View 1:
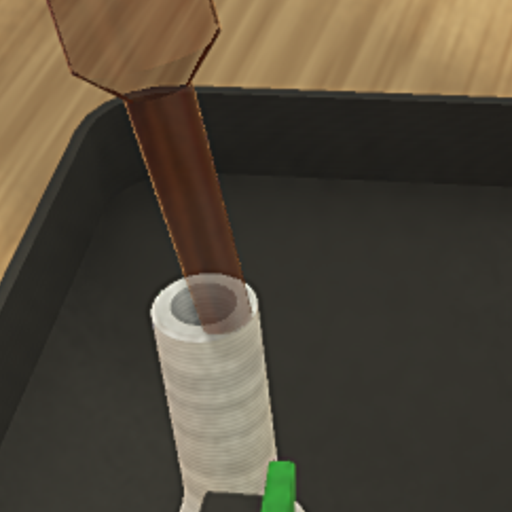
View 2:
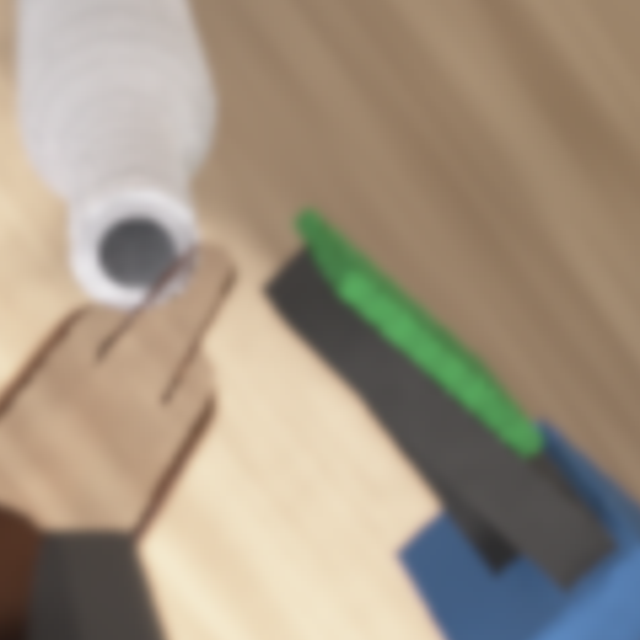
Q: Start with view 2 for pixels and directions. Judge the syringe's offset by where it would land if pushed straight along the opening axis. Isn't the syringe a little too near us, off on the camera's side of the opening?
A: No
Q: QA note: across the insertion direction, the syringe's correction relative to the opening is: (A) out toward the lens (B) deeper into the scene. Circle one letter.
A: A
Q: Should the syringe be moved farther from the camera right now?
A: No
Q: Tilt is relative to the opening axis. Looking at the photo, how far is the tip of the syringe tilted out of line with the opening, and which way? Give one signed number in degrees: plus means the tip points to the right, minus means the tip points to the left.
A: 17°
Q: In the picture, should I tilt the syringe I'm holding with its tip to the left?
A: Yes
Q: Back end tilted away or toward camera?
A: toward
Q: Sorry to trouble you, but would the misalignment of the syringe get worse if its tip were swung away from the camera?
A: Yes
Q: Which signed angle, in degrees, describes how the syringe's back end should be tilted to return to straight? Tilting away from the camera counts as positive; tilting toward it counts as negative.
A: +4°
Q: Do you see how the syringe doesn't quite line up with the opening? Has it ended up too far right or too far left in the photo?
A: It's ended up too far right.
